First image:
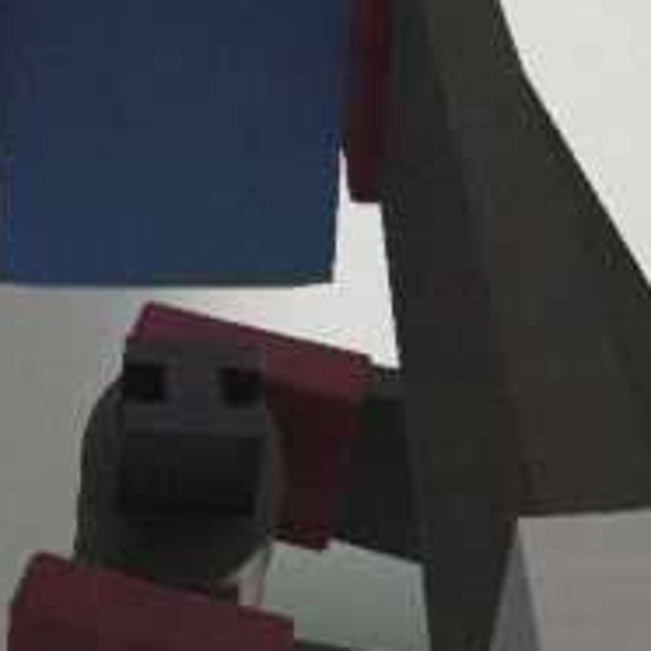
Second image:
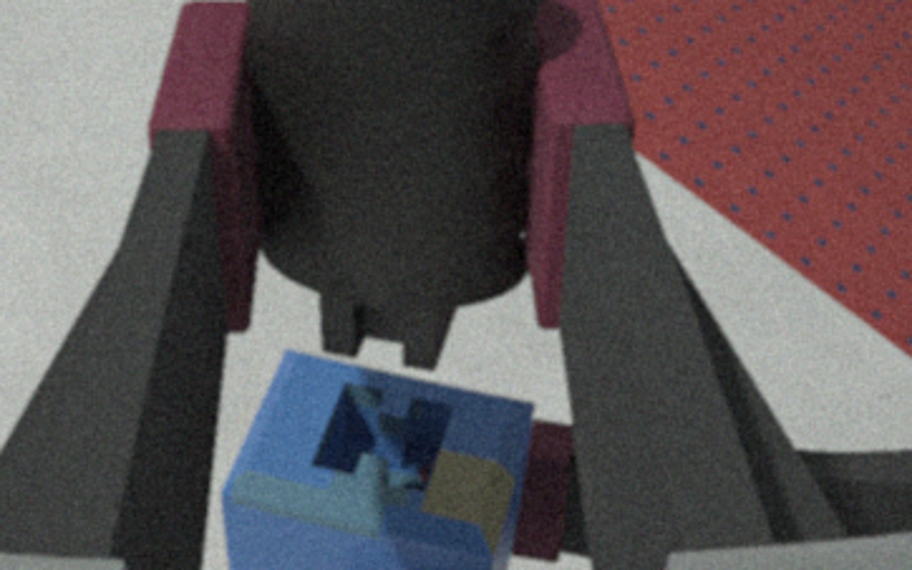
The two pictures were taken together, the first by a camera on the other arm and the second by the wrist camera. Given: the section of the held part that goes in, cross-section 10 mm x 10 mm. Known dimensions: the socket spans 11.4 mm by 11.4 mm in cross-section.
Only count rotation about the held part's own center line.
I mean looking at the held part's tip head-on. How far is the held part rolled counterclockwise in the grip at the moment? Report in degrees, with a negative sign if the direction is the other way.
15.5
